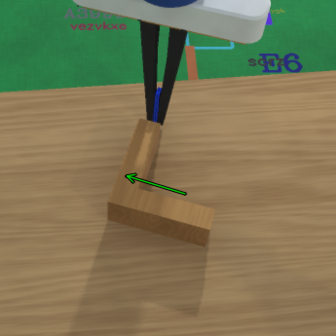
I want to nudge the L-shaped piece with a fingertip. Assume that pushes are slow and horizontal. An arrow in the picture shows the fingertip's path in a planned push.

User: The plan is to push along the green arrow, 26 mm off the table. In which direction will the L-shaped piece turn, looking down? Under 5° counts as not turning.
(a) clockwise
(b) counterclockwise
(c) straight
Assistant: c
